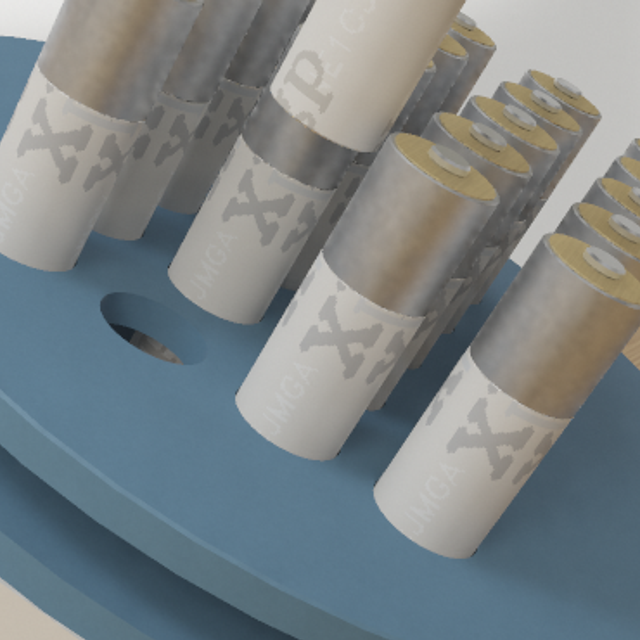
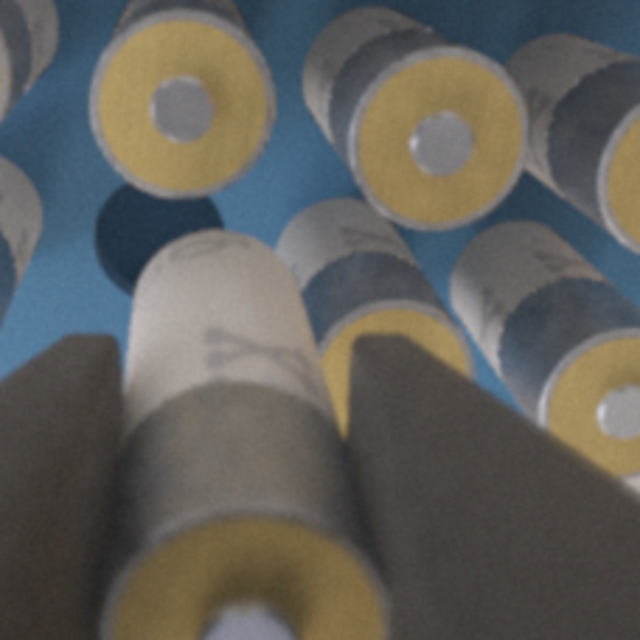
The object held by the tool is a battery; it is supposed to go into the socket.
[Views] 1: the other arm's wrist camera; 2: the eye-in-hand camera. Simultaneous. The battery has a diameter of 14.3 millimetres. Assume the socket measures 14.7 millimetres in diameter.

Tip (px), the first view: (323, 120)
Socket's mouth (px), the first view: (154, 327)
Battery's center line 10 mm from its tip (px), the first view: (367, 42)
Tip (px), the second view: (217, 310)
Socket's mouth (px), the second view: (159, 240)
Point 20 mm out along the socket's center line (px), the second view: (156, 294)
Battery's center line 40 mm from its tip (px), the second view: (238, 537)
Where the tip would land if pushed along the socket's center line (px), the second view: (208, 218)
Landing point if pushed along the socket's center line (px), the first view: (197, 344)
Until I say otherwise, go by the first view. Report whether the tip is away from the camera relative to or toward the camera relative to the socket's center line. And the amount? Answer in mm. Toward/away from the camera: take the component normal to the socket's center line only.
Away, 1.9 mm
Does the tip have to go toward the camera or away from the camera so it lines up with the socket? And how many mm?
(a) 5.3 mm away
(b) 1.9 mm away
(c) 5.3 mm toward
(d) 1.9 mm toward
d
